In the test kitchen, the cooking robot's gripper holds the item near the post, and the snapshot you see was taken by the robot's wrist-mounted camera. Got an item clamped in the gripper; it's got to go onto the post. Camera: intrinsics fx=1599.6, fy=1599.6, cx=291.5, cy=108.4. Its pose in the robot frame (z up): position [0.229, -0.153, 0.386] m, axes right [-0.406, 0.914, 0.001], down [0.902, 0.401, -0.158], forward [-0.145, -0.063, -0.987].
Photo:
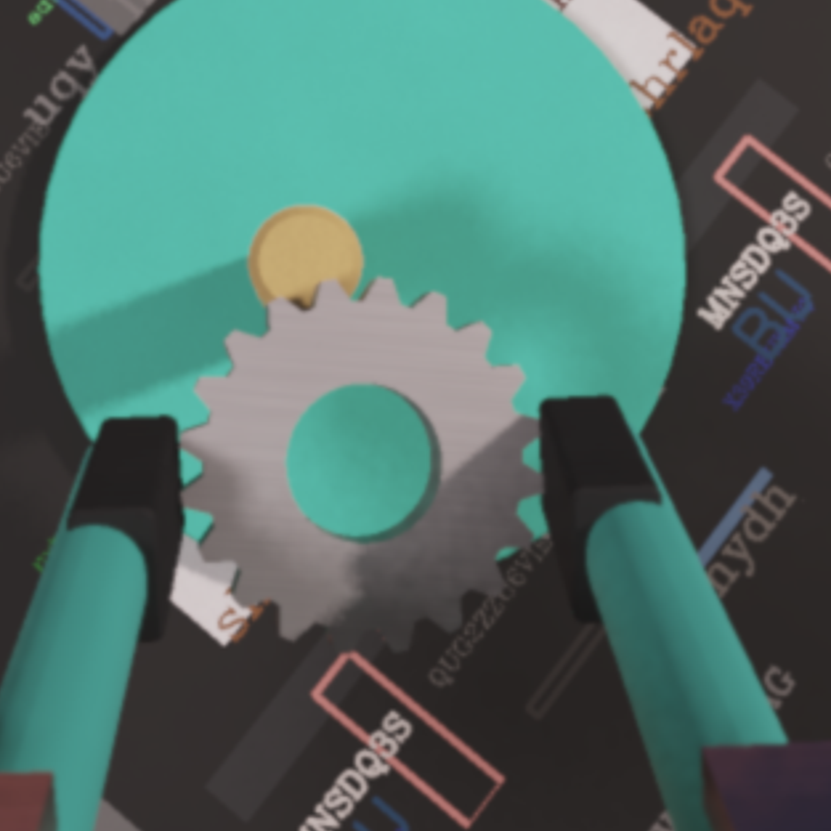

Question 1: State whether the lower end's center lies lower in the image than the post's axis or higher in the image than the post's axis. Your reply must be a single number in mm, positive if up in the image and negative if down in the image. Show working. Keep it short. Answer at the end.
Lower end at (356, 458), post at (305, 260)
Gap along the axis ≈ 3.4 mm
Pushed straight on, it lands at (355, 456)
Its miss has a component of 195.8 px down in the image
Scale that way ≈ 8.37 px/mm
Offset = 195.8 / 8.37 = 23.4 mm
=> -23.4
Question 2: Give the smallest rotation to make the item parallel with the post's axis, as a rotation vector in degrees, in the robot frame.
[4, 2, 0]
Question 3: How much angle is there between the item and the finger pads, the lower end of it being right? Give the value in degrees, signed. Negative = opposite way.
-6
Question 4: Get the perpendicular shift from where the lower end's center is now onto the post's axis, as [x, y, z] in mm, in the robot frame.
[-19.0, -14.9, 0.0]
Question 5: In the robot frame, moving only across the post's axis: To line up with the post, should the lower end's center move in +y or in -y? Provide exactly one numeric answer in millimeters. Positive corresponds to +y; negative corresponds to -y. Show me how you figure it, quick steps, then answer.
Move right ≈ -5.9 mm, along [-0.41, 0.91, 0.00]
Move down in the image ≈ -23.4 mm, along [0.91, 0.41, 0.00]
y: -5.9 × 0.91 + -23.4 × 0.41 = -15.0 mm
=> -15.0
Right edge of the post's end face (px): (351, 260)
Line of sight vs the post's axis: 4 degrees
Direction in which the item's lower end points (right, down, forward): [-0.07, 0.16, 0.99]
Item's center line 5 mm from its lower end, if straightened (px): (357, 460)
